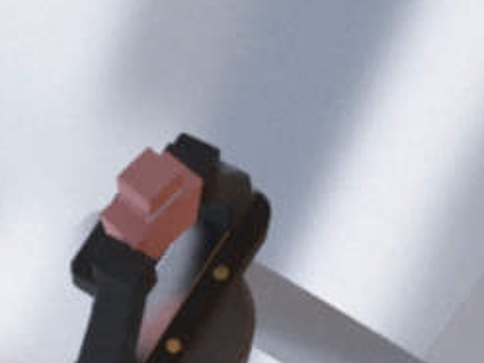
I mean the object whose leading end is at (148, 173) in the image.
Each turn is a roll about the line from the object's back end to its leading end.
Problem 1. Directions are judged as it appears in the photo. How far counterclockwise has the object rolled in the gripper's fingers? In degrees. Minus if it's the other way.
-13
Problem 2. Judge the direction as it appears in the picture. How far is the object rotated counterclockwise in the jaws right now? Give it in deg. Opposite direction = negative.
-13
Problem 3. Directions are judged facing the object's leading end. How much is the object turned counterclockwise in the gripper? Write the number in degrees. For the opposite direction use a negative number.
-13
